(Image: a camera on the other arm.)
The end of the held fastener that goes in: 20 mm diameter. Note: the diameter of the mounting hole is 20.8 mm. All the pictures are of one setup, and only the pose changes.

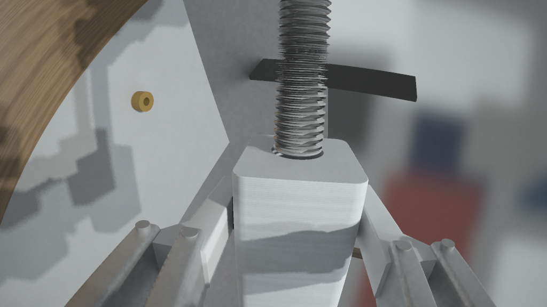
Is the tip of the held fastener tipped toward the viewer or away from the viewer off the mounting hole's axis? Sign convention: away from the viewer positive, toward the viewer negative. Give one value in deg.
0
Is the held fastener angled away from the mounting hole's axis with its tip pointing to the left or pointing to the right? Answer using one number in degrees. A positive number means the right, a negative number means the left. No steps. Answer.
0
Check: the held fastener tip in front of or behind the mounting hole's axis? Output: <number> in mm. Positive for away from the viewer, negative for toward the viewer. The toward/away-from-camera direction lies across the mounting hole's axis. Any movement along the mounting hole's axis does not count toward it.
-0.2
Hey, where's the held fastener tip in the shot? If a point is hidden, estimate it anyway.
(297, 148)
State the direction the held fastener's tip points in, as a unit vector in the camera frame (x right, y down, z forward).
[-0.03, 0.94, 0.33]

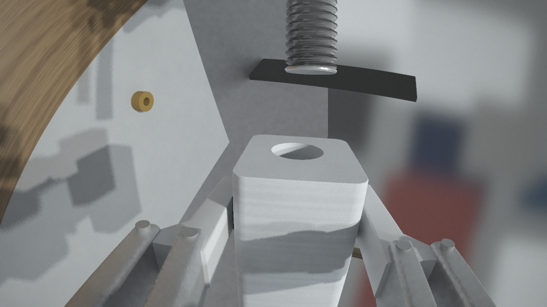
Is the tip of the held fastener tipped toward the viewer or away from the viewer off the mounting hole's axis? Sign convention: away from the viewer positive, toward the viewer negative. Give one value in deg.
-7
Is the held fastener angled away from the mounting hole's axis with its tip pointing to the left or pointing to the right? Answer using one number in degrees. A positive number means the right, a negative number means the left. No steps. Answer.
2
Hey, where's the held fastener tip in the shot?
(310, 72)
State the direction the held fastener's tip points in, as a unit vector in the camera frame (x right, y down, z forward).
[-0.02, 0.98, 0.21]

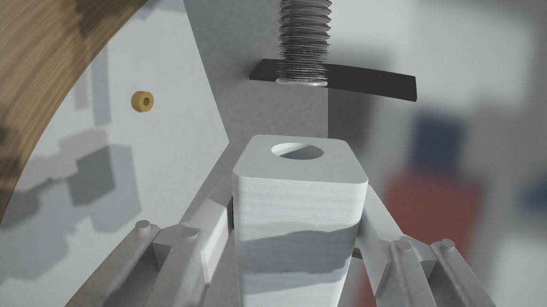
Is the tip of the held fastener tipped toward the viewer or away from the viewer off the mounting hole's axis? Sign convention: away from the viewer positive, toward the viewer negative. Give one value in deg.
0
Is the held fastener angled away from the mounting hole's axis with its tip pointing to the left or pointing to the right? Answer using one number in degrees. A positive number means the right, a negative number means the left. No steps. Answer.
0
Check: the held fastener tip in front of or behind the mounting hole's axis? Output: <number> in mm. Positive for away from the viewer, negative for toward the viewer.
0.0
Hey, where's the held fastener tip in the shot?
(301, 83)
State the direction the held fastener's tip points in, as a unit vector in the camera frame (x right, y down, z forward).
[-0.04, 0.94, 0.33]

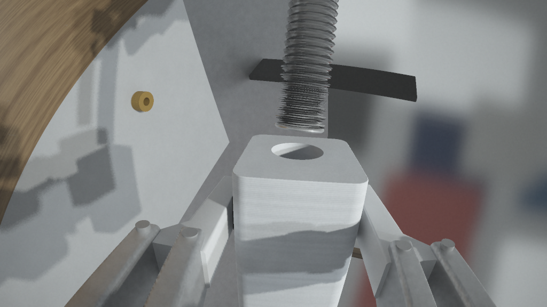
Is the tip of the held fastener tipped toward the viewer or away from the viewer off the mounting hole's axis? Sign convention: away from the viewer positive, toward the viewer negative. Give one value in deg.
-8
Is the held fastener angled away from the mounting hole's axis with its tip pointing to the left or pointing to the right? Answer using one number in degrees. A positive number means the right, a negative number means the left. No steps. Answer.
-4
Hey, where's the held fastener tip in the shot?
(299, 129)
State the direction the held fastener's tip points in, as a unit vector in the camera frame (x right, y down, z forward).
[-0.11, 0.97, 0.20]

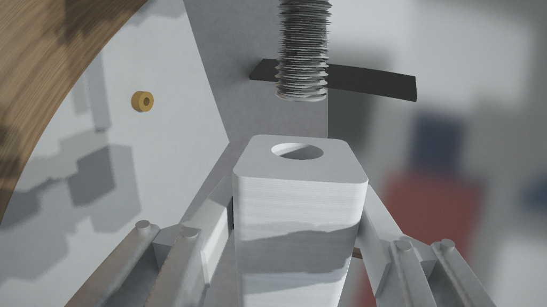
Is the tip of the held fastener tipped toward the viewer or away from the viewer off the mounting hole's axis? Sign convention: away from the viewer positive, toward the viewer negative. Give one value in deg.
6
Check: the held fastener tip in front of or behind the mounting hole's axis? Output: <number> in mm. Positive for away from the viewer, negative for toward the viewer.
-0.1
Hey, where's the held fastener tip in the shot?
(300, 96)
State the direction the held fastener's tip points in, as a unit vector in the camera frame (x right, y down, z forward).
[-0.03, 0.90, 0.43]
